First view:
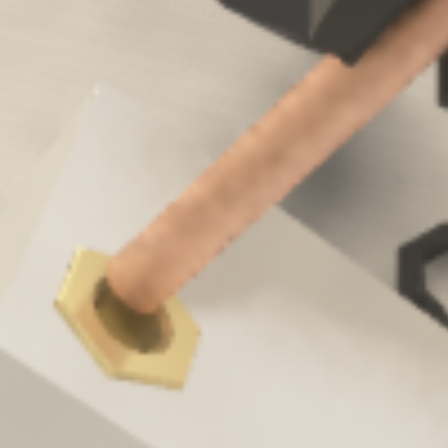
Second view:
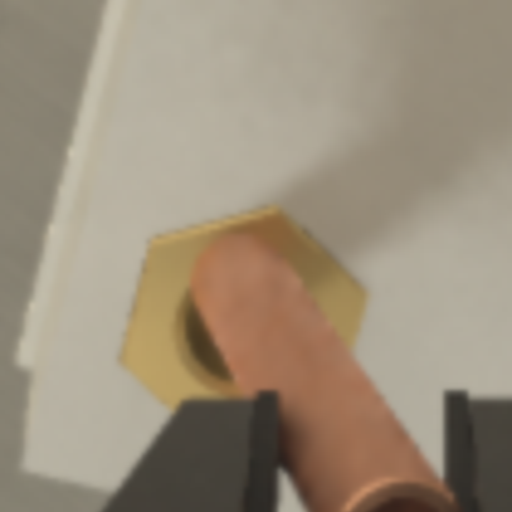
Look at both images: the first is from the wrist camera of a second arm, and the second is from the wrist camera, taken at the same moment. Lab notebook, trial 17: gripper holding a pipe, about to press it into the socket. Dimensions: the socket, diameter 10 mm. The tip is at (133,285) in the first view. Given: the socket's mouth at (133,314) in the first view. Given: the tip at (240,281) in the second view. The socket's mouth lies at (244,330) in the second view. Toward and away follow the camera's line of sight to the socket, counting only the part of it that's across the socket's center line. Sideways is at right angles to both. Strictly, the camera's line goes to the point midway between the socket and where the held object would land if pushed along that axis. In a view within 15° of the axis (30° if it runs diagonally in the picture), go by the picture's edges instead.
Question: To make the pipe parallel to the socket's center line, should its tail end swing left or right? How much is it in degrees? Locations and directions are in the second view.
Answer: Left, 6°
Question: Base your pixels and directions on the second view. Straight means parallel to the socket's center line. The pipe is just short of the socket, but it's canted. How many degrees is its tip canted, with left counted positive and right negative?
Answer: +6°
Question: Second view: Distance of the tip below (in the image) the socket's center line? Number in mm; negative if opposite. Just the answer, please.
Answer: -4.3
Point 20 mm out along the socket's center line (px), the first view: (224,212)
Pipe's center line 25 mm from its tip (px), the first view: (265,163)
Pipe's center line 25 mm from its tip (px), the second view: (289,361)
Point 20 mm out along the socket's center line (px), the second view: (256,398)
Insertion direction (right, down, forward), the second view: [-0.09, -0.29, 0.95]
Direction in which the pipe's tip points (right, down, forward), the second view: [-0.19, -0.28, 0.94]
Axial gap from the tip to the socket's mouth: 0.6 mm
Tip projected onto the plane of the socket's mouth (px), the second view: (239,280)
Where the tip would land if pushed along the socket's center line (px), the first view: (130,287)
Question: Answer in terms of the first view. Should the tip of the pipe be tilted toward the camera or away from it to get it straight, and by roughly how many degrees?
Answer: Away from the camera, 3°
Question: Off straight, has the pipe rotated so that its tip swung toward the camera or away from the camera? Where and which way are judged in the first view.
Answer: Toward the camera
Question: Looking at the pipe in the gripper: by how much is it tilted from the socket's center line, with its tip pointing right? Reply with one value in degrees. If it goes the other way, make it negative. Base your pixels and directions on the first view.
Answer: -5
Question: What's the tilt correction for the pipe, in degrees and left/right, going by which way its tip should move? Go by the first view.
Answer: 5° right
